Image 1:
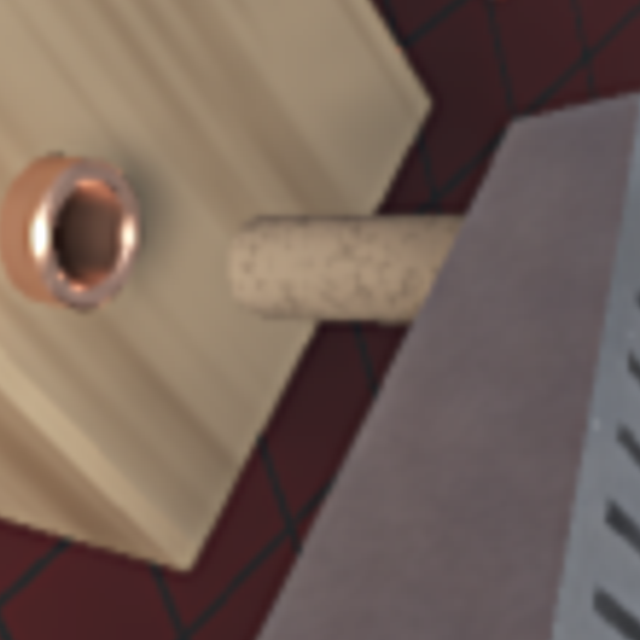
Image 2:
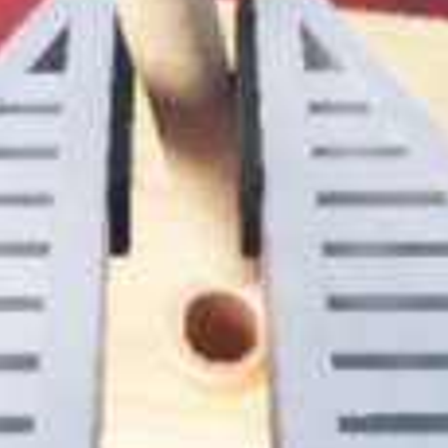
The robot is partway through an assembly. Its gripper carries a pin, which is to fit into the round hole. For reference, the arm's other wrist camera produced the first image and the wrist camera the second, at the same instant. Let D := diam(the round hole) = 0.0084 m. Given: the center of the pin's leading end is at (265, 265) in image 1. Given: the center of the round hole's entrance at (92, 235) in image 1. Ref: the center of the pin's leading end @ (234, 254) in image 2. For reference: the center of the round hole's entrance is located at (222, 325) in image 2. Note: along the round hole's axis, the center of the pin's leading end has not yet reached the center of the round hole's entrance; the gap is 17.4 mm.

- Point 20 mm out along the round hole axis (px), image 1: (285, 263)
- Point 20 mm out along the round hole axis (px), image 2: (225, 242)
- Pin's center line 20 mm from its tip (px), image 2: (207, 152)
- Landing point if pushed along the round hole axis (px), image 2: (230, 325)
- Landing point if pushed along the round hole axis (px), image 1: (99, 241)
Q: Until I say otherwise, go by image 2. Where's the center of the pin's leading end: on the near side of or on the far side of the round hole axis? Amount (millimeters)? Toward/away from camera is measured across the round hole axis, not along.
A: 0.1 mm to the far side
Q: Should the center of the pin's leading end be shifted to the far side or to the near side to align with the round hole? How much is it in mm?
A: 0.1 mm to the near side
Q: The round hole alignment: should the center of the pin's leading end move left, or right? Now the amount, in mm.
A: 0.9 mm left
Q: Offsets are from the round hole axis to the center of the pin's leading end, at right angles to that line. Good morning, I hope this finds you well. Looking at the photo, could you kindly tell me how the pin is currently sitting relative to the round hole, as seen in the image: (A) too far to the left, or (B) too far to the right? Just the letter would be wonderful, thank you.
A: B
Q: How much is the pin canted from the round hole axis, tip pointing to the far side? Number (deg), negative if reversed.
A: -1
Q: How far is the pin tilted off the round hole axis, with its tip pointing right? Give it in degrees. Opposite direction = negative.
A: 8
